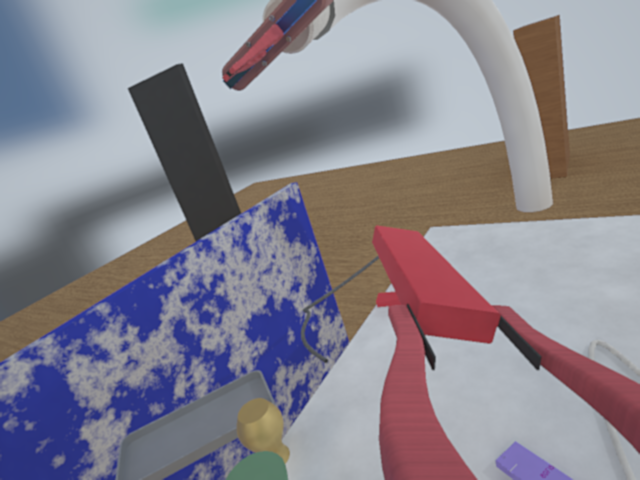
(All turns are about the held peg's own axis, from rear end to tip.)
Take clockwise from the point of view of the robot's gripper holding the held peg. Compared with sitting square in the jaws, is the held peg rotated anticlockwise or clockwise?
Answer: clockwise

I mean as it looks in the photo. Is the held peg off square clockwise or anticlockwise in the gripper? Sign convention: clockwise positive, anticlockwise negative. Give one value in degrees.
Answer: +8.4

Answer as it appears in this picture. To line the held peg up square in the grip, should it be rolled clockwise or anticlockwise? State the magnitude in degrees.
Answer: 8.4° anticlockwise
